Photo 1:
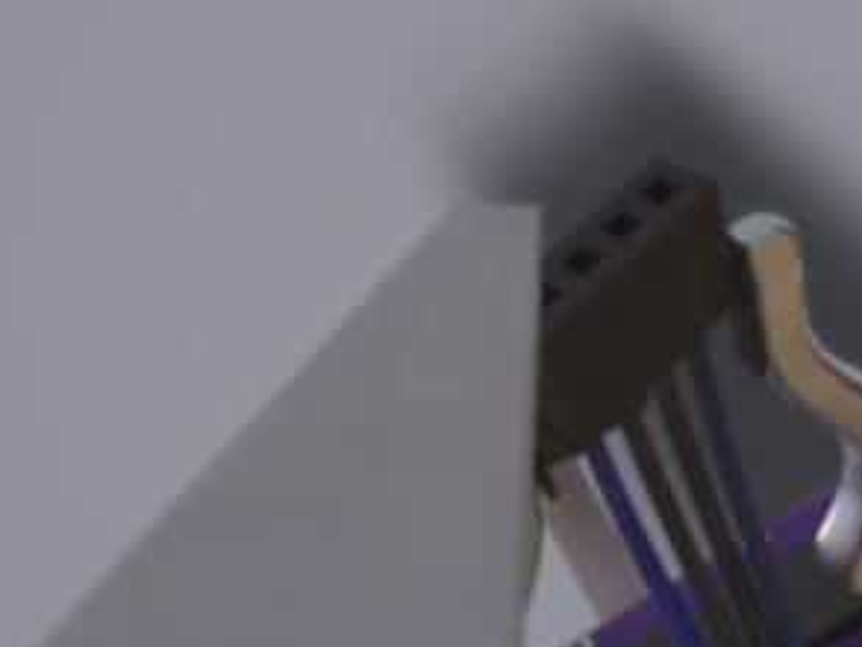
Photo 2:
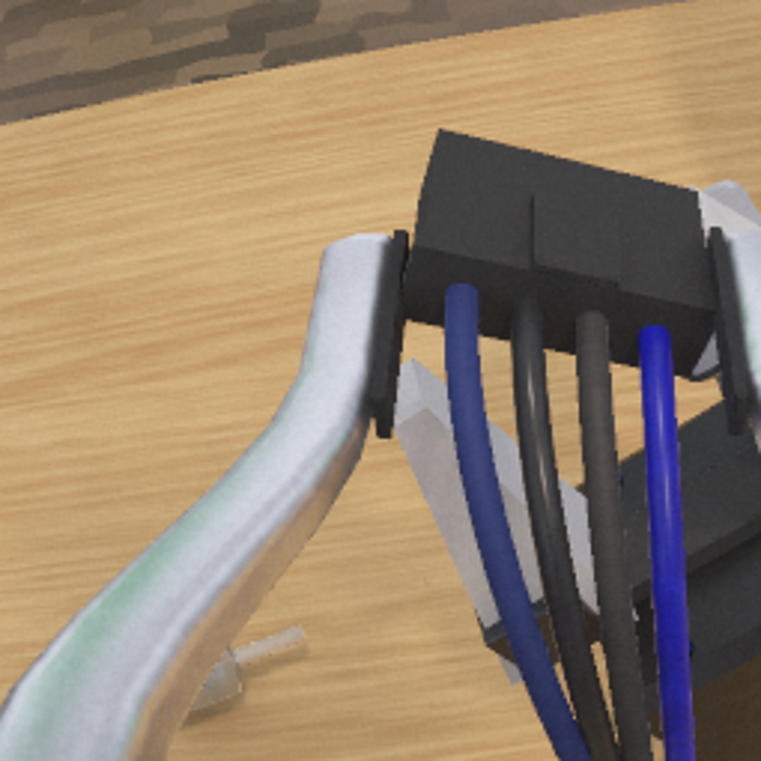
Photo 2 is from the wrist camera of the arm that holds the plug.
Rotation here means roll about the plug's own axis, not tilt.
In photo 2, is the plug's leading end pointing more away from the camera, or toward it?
Away
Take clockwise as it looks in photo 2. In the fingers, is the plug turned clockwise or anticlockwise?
Clockwise
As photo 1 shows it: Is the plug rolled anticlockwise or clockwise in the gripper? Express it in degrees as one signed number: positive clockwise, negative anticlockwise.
-17
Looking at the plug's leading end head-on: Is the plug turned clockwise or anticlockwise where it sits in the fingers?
Anticlockwise
